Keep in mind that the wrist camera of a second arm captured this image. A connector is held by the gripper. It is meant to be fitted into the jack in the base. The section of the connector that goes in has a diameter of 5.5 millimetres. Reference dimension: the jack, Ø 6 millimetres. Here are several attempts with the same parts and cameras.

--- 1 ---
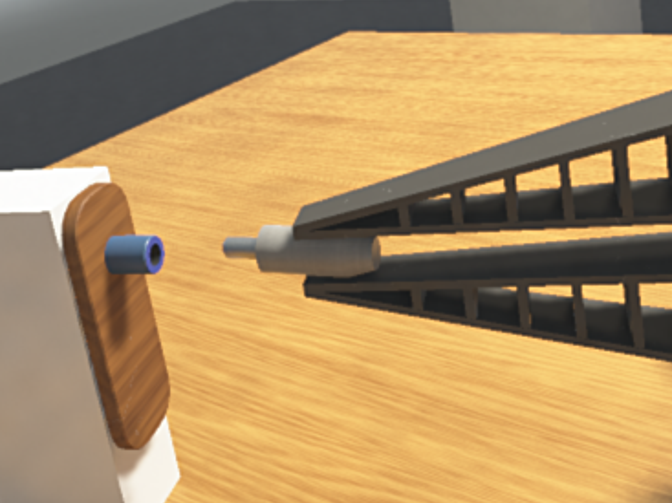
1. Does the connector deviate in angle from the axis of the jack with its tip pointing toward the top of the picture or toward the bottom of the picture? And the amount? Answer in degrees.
up, 3 degrees

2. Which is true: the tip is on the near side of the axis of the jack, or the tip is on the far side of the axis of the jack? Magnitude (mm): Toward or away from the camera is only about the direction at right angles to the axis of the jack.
far side, 3.4 mm

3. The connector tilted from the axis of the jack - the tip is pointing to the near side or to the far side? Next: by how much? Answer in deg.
0 degrees
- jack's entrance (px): [155, 254]

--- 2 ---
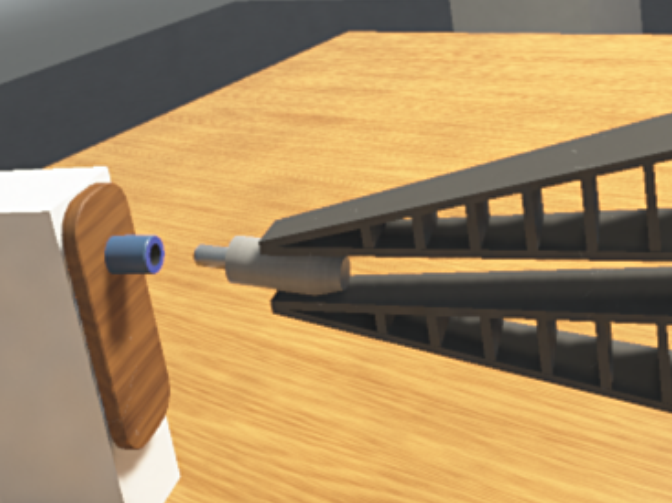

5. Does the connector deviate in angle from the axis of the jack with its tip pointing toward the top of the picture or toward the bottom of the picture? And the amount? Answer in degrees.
up, 7 degrees

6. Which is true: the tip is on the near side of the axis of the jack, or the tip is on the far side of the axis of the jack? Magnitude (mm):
far side, 0.1 mm

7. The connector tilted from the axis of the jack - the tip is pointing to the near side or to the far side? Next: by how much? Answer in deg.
far side, 1 degree
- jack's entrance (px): [155, 254]

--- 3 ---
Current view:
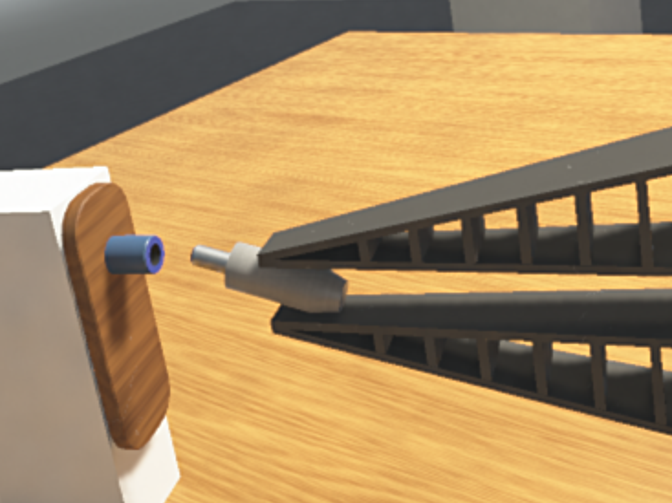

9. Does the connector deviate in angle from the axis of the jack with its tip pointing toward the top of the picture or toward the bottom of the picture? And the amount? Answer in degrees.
up, 15 degrees

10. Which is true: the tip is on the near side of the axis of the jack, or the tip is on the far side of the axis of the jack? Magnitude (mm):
0.0 mm

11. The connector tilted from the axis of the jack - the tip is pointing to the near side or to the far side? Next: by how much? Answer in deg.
near side, 8 degrees
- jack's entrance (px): [155, 254]

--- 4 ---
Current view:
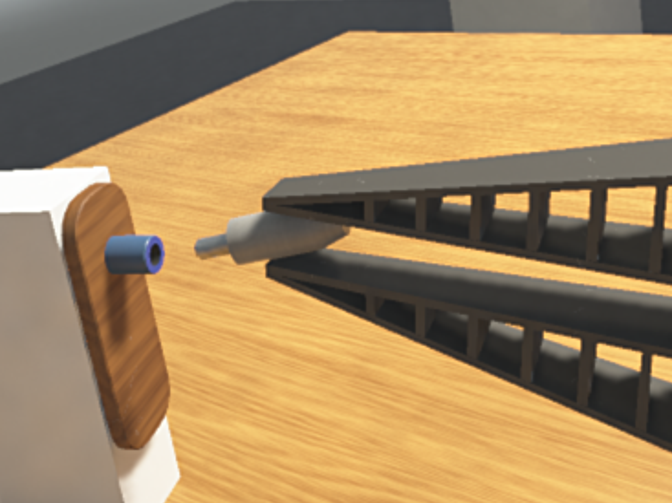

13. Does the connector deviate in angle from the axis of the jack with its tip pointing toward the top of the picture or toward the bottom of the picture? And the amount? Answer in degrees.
down, 10 degrees

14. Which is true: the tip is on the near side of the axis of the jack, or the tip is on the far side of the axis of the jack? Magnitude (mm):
far side, 0.7 mm

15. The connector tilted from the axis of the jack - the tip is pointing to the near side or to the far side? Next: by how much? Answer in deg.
0 degrees
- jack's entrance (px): [155, 254]

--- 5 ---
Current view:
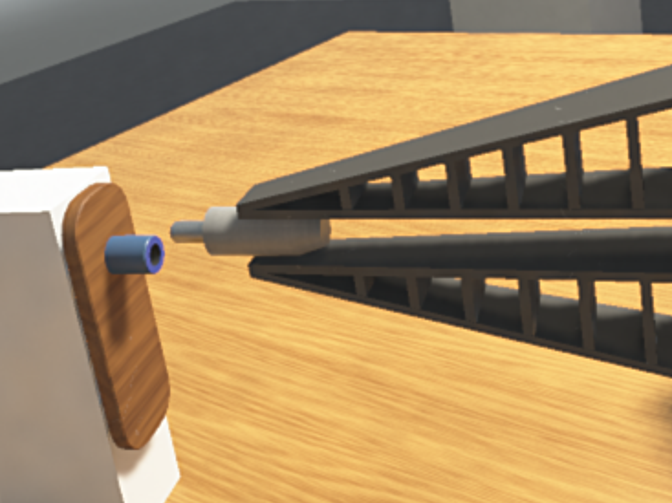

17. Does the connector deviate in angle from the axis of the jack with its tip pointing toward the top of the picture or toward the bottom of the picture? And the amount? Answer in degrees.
0 degrees

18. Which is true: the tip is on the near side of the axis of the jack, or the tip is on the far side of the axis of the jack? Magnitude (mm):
near side, 7.6 mm

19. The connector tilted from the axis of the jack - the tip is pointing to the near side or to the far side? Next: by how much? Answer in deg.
0 degrees
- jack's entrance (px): [155, 254]

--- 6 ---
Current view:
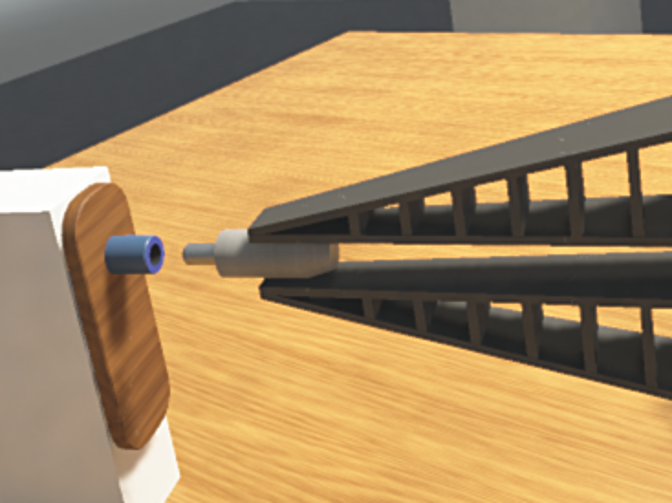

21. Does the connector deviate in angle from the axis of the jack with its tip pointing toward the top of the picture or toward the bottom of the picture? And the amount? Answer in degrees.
0 degrees

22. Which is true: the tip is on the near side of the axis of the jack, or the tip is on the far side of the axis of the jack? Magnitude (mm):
0.0 mm

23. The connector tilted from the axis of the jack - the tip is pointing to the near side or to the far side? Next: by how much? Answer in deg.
0 degrees
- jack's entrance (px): [155, 254]

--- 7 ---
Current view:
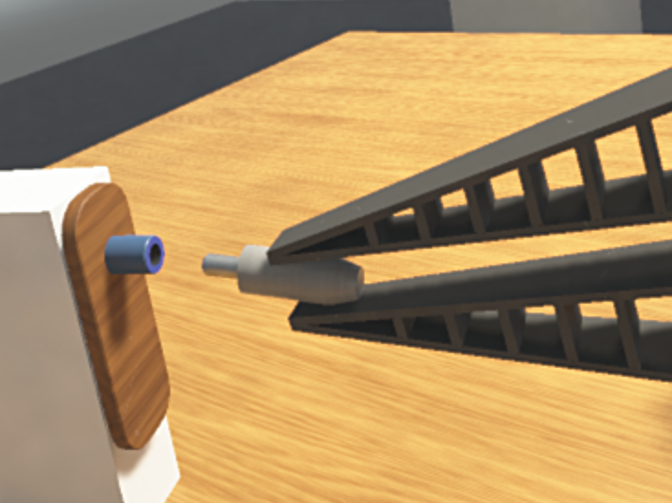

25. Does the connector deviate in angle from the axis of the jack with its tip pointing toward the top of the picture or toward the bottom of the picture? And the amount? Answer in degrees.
up, 7 degrees

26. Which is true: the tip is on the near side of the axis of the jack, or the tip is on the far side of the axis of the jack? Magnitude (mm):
near side, 2.4 mm

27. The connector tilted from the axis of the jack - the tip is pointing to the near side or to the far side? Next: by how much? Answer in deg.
near side, 4 degrees
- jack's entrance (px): [155, 254]

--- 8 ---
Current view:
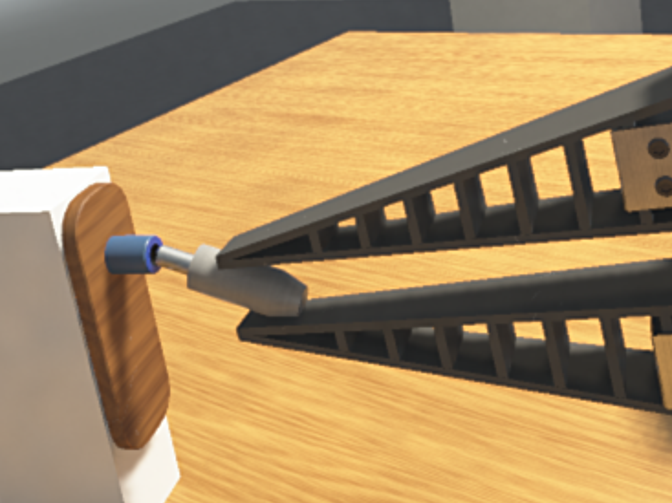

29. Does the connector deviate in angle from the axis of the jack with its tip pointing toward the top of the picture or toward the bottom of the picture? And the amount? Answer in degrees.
up, 17 degrees

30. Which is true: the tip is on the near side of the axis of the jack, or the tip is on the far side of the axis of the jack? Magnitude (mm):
far side, 0.2 mm

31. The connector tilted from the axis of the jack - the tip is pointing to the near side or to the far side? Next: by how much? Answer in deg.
near side, 8 degrees
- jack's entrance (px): [155, 254]
